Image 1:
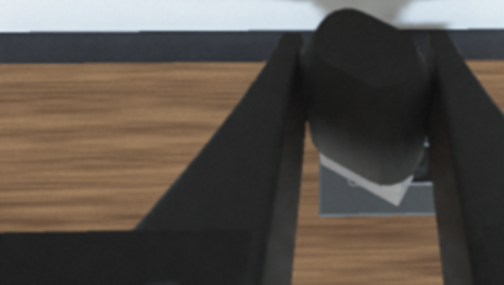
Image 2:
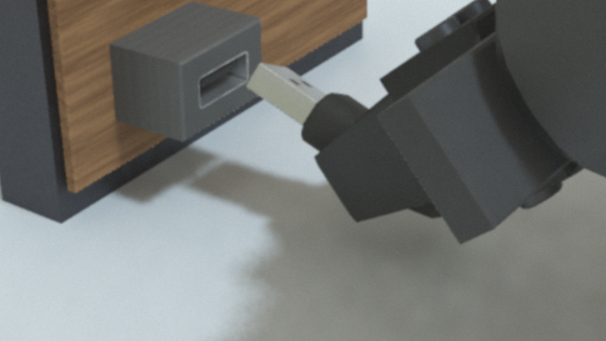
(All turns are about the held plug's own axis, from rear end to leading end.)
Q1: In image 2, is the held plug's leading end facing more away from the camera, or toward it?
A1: Away
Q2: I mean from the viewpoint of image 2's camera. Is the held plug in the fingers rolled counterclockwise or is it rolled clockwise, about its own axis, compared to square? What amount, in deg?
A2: Clockwise, 29 degrees
